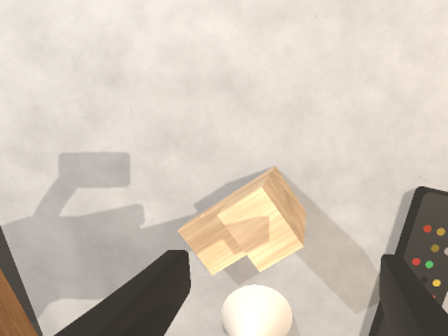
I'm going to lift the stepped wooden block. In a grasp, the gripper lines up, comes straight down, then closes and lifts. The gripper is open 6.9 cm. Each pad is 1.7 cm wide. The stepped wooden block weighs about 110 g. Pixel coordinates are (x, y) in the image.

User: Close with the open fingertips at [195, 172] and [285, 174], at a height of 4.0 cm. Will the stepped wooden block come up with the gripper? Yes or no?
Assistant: No
